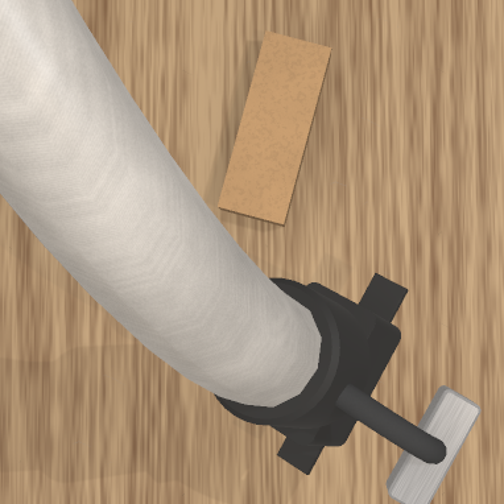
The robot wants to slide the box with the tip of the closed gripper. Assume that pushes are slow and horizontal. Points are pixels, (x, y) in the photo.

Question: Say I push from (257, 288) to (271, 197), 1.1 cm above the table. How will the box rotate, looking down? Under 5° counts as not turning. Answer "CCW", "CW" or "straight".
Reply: straight
